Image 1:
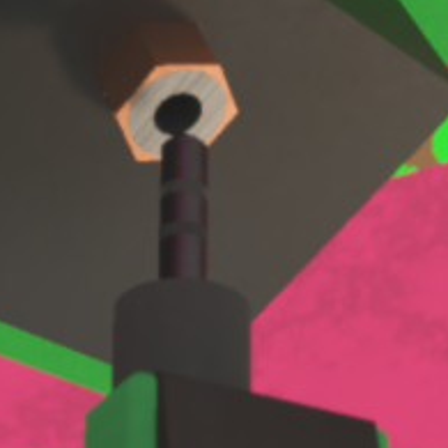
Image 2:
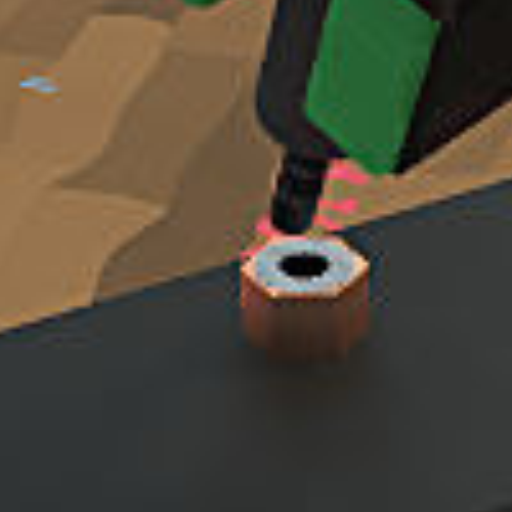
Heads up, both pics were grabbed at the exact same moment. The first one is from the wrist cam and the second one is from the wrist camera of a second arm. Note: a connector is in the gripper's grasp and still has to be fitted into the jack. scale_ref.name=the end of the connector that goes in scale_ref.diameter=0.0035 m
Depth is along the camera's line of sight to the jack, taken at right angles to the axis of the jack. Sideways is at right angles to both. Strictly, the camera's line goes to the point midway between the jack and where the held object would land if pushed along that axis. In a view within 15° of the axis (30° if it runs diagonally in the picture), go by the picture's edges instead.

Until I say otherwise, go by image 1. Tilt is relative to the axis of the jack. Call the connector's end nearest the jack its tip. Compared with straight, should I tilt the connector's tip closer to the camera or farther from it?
Farther from the camera.
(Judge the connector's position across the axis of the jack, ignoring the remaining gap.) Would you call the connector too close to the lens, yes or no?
Yes
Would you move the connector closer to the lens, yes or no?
No
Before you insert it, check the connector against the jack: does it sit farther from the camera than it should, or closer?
Closer
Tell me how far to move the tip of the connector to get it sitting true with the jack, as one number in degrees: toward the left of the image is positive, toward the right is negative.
24°
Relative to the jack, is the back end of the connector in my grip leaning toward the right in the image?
No
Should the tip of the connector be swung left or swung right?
It should be swung left.
